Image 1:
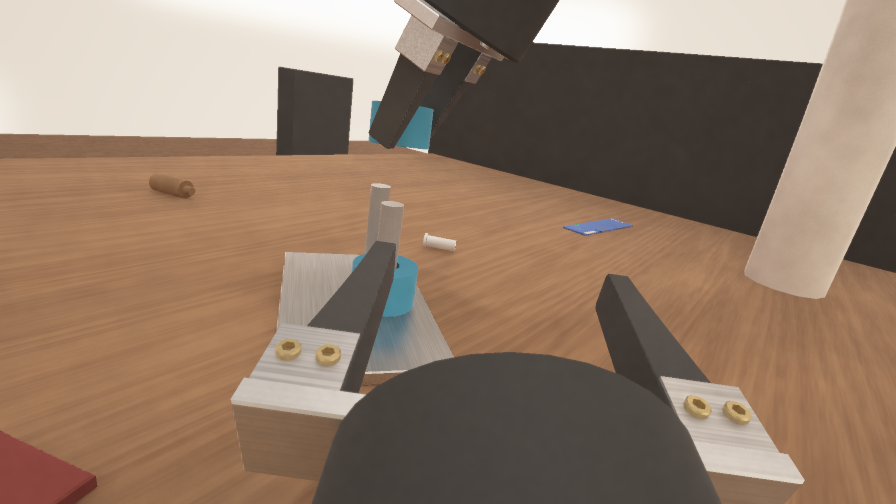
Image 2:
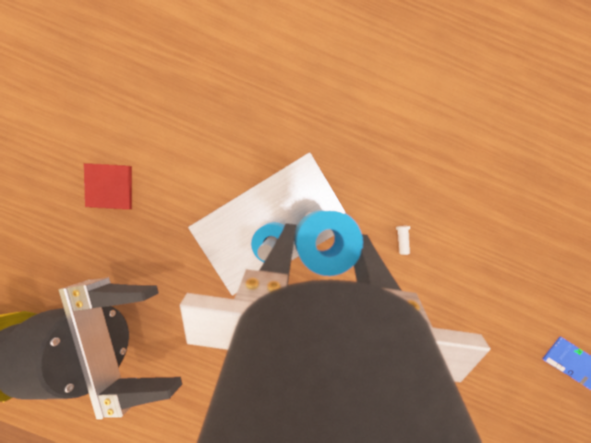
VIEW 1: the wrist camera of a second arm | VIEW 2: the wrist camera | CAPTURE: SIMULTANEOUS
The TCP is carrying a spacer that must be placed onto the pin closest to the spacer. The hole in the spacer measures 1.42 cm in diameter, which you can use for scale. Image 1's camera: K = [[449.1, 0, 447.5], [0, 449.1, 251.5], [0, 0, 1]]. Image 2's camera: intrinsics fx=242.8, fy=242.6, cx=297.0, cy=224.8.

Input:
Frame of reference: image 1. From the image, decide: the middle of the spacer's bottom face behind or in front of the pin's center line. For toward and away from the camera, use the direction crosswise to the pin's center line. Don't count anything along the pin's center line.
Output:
behind
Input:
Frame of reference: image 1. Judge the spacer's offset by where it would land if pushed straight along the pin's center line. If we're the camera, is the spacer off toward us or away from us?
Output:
away from us
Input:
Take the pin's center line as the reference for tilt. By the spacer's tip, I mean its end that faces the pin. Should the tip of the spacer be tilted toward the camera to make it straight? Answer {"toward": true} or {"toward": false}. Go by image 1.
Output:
{"toward": false}
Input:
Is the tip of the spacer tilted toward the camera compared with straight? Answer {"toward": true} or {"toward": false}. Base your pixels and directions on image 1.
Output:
{"toward": true}
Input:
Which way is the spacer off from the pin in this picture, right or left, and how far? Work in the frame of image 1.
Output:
Right, 7 mm
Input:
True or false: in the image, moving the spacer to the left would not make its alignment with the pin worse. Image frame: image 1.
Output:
True
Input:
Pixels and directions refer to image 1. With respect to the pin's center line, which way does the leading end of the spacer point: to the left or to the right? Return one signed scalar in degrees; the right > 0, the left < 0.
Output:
1
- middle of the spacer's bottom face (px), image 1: [398, 145]
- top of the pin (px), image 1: [381, 185]
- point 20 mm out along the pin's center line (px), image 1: [384, 150]
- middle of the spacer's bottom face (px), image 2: [322, 238]
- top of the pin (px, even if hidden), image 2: [314, 223]
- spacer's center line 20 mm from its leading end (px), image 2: [329, 242]
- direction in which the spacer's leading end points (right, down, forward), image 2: [-0.07, -0.06, 1.00]
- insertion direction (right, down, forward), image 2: [0.01, -0.10, 1.00]
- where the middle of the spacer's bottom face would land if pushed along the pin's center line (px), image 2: [319, 233]
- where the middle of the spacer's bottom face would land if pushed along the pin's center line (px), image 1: [394, 187]
